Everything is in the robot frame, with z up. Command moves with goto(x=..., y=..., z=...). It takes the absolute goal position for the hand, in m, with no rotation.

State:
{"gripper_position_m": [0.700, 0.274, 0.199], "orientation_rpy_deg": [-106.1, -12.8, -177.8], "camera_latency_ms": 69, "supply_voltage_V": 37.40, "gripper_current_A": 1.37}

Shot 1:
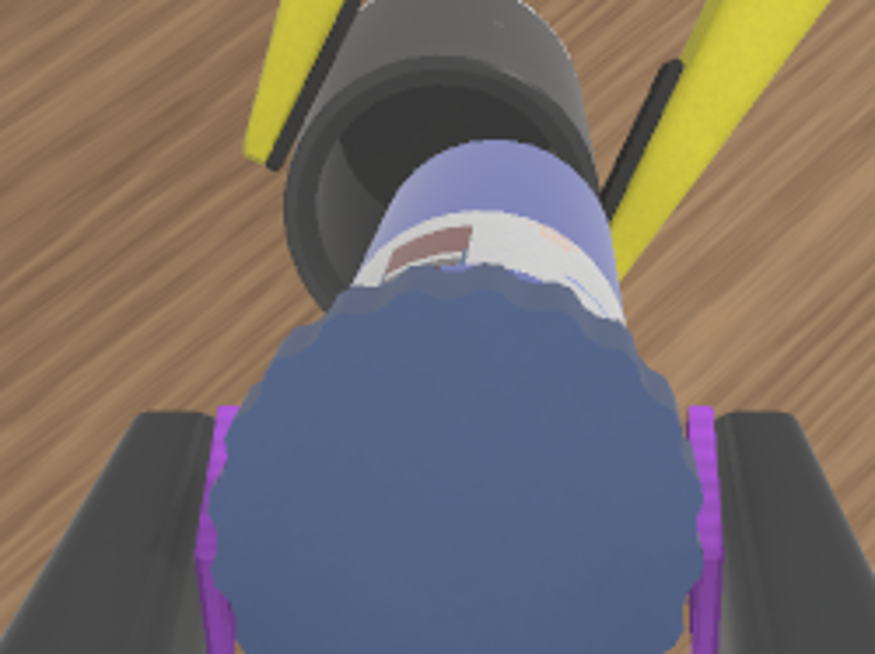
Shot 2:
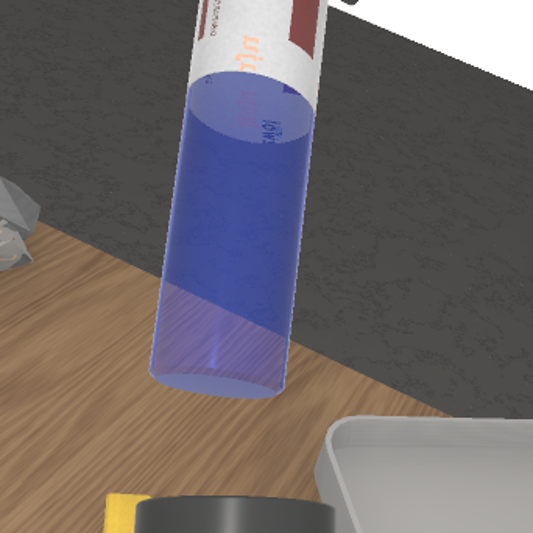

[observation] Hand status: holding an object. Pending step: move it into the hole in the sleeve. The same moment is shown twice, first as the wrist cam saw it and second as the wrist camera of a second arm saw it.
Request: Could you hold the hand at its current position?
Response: goto(x=0.700, y=0.274, z=0.199)
